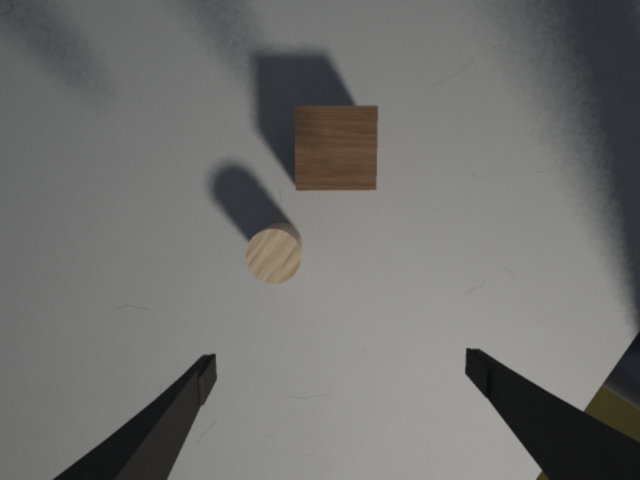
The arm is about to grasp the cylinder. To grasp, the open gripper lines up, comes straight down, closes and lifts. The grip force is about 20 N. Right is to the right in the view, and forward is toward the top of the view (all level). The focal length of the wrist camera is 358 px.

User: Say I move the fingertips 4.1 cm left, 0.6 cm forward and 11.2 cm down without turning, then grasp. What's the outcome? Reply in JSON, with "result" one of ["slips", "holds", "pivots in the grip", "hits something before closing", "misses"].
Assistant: {"result": "slips"}

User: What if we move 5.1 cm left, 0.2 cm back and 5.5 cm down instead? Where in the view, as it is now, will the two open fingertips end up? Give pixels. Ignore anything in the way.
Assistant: (143, 319) and (320, 316)

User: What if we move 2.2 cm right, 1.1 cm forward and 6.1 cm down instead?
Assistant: (288, 291) and (458, 287)

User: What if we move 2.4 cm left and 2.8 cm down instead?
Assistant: (178, 336) and (384, 332)

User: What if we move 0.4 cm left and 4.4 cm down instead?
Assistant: (232, 322) and (418, 319)
